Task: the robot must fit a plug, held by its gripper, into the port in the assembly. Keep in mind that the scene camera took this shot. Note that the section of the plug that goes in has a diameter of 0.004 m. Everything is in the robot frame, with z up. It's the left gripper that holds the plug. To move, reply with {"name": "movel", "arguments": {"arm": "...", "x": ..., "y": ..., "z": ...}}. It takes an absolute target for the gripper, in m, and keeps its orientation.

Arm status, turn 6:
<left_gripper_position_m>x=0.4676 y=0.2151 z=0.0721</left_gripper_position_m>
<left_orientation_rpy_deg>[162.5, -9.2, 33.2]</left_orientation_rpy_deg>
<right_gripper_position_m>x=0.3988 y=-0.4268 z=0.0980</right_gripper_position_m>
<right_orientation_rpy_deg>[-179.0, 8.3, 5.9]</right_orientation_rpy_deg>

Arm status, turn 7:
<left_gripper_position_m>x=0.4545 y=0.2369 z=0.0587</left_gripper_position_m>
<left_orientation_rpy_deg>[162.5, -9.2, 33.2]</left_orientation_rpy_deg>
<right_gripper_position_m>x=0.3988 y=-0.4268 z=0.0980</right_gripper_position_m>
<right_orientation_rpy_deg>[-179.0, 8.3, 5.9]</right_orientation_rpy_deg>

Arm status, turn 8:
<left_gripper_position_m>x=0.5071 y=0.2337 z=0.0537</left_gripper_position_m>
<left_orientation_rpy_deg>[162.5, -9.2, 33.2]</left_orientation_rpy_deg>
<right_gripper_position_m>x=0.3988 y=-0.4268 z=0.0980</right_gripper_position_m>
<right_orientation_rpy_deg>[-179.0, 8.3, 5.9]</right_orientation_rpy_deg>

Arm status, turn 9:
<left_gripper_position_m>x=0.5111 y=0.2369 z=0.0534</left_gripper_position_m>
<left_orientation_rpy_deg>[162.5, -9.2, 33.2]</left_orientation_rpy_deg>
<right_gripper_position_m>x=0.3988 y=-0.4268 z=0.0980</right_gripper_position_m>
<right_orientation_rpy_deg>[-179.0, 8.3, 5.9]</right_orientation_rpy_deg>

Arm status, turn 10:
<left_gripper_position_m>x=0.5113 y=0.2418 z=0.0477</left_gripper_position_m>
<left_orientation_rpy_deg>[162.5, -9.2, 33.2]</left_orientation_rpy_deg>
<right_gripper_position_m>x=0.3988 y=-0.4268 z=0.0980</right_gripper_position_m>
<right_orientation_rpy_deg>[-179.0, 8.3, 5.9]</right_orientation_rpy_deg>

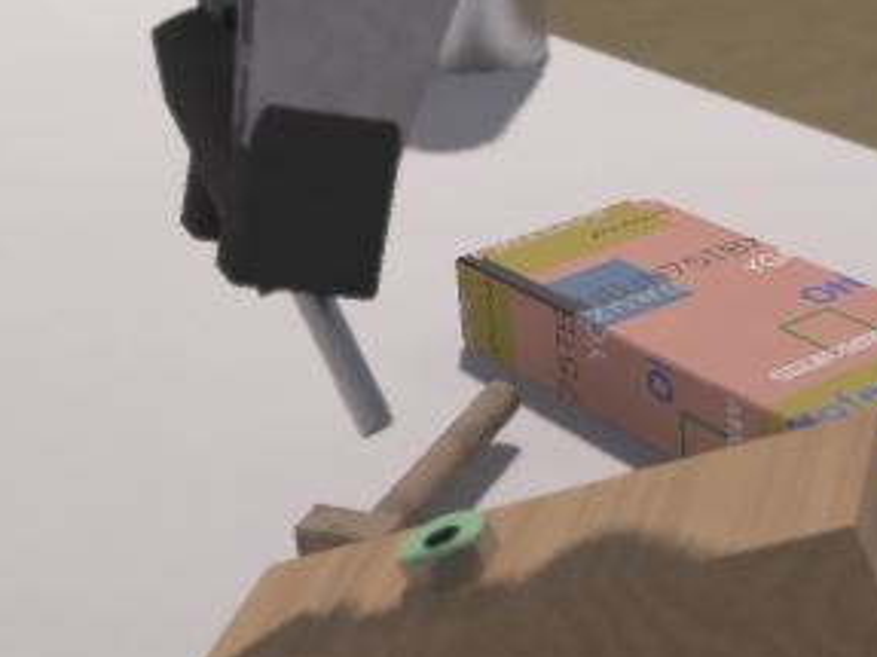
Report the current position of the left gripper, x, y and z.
x=0.5113 y=0.2418 z=0.0477
